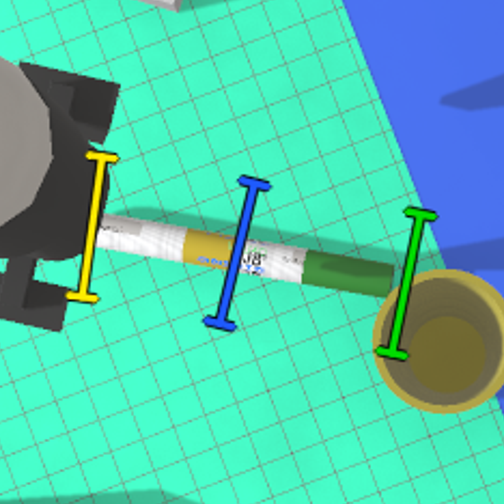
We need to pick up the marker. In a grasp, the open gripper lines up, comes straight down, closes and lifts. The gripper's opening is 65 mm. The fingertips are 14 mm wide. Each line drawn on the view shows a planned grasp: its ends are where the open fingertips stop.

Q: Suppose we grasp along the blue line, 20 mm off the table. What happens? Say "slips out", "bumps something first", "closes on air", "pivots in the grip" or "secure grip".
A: closes on air
